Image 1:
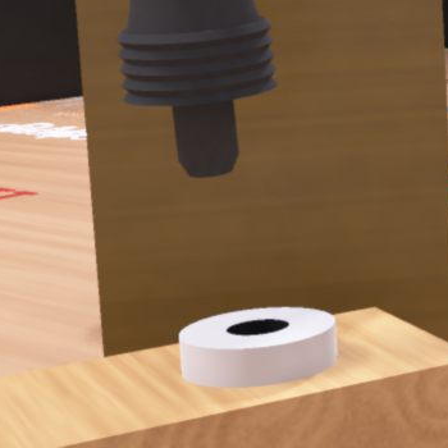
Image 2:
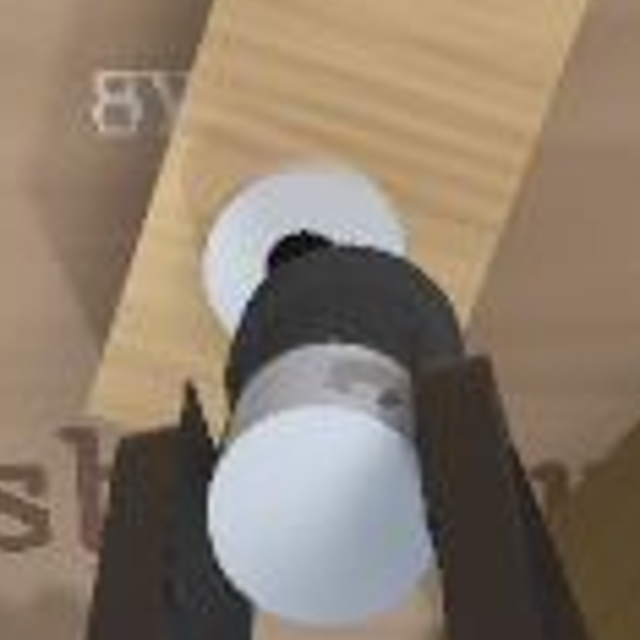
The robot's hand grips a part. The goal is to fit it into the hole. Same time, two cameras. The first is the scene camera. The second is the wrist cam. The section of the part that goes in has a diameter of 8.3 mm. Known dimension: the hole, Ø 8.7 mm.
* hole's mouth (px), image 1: (257, 327)
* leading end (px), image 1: (210, 172)
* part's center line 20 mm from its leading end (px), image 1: (194, 31)
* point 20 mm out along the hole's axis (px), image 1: (248, 186)
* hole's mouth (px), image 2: (305, 270)
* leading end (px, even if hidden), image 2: (354, 321)
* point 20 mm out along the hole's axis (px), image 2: (298, 335)
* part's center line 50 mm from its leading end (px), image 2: (324, 506)
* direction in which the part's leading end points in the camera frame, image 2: [0.08, -0.28, 0.96]
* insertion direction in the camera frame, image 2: [0.05, -0.35, 0.94]
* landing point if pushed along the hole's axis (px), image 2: (357, 251)
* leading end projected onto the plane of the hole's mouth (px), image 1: (221, 325)
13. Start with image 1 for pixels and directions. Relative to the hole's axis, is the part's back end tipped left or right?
left
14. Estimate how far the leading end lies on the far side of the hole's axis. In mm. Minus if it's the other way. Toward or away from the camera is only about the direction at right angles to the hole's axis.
3.2
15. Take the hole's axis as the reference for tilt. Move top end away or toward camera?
away
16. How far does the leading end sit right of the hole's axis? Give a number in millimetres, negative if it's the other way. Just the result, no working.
-5.0
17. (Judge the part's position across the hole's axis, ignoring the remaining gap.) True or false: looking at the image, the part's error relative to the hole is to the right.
False
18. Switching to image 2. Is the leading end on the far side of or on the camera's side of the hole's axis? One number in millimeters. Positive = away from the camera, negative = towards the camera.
-2.6
